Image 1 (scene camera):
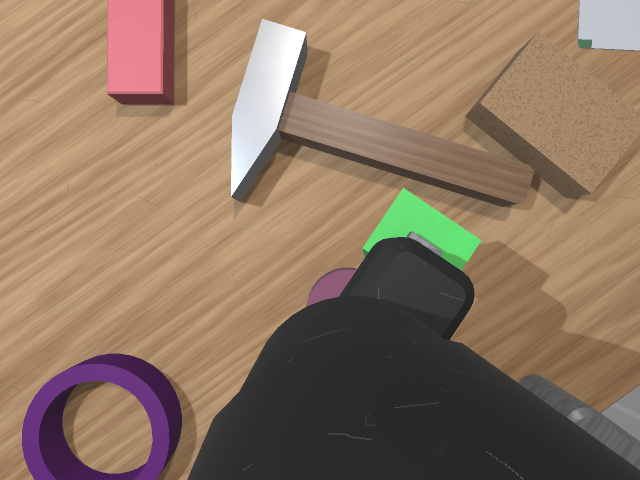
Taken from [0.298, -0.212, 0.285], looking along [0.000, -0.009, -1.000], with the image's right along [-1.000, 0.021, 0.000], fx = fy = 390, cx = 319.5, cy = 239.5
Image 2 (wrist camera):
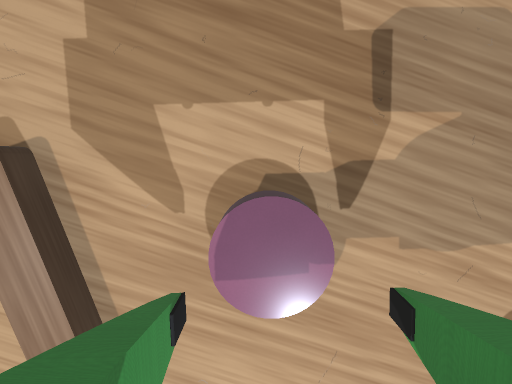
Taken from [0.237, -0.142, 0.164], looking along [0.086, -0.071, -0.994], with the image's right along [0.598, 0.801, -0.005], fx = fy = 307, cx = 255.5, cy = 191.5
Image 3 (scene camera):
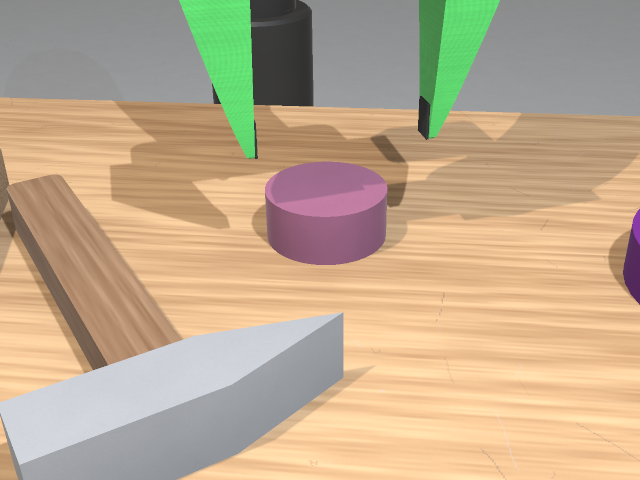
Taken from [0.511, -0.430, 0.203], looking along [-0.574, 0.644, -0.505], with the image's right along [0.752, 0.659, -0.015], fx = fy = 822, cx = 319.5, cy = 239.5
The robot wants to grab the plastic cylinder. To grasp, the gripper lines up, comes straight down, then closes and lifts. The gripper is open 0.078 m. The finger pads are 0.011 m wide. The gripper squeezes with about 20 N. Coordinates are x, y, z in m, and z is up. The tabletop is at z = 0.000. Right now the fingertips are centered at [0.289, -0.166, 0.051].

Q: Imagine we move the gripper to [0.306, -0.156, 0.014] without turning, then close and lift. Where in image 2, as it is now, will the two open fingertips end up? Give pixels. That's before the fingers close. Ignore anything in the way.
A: [239, 286] and [393, 282]

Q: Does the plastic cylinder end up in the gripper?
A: No.

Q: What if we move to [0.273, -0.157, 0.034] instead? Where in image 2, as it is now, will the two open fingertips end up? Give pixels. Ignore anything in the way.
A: [187, 247] and [367, 242]

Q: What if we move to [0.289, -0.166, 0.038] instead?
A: [193, 291] and [376, 287]

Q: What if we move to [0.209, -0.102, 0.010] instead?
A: [207, 60] and [370, 56]

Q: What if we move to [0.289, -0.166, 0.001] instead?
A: [207, 261] and [349, 258]

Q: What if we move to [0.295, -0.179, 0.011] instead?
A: [190, 292] and [341, 288]

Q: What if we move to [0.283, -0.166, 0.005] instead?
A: [199, 256] and [346, 252]

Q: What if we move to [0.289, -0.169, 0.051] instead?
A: [180, 310] and [383, 305]

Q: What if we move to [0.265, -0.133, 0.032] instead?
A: [220, 199] and [401, 194]
